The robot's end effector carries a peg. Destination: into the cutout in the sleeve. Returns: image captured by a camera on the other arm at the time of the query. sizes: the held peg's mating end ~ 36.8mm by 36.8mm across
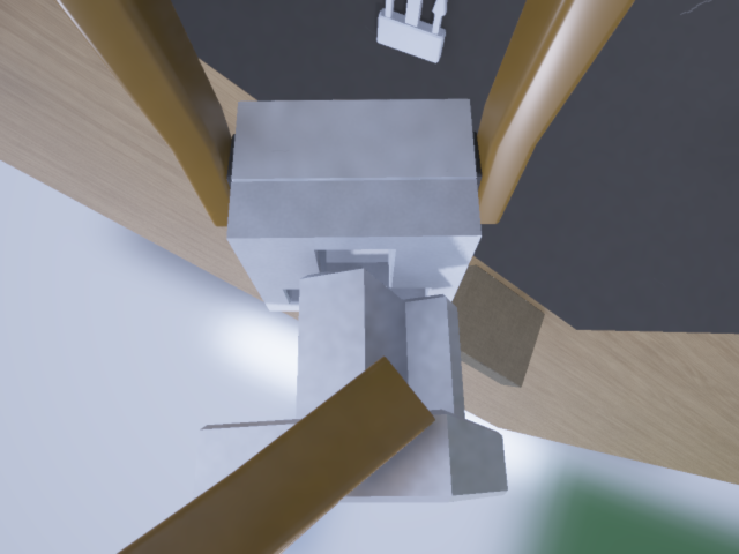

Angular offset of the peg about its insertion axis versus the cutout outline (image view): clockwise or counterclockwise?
counterclockwise
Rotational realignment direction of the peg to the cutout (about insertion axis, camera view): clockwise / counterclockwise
clockwise
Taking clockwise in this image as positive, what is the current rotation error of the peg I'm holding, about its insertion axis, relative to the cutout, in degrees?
-23°
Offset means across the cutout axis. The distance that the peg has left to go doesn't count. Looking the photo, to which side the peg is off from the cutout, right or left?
Right
